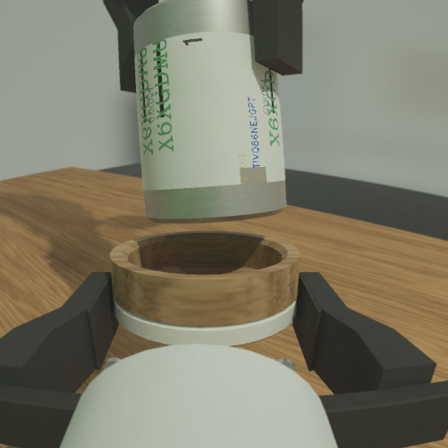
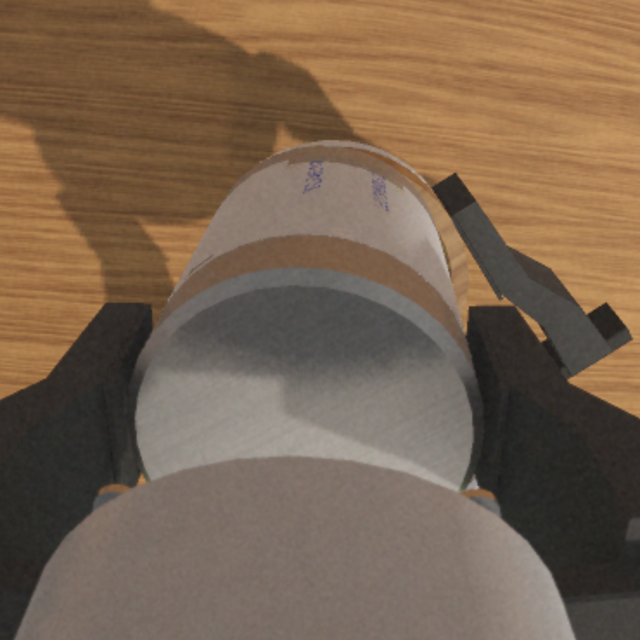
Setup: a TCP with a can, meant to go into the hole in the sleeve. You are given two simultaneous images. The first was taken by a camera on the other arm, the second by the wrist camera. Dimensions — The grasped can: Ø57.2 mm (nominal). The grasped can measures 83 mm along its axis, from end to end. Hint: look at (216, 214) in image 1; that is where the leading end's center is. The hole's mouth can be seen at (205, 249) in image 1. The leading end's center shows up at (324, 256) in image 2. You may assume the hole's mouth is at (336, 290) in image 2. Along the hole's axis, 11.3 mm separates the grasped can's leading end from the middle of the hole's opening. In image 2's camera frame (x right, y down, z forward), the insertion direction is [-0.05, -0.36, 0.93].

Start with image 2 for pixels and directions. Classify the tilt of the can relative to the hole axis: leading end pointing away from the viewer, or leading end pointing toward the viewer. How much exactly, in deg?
1° away
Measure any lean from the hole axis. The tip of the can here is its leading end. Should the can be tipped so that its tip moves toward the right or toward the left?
Its tip should move toward the left.
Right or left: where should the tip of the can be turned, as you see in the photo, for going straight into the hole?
left
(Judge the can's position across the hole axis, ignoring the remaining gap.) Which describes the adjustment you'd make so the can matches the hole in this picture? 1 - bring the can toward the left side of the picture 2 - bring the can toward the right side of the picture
2
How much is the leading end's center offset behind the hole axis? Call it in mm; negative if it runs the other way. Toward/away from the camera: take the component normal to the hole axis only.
-14.4
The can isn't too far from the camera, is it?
No, it isn't.
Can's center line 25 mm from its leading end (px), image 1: (211, 153)
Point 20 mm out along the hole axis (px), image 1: (204, 196)
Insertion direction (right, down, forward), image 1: [0.00, 0.97, 0.23]
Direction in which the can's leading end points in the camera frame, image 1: [0.07, 0.98, 0.18]
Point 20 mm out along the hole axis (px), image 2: (341, 323)
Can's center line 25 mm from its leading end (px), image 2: (319, 297)
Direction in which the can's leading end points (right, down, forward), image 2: [0.04, -0.35, 0.93]
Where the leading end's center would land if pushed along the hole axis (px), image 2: (322, 241)
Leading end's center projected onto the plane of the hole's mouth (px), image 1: (216, 241)
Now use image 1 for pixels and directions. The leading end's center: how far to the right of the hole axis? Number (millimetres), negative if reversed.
4.5
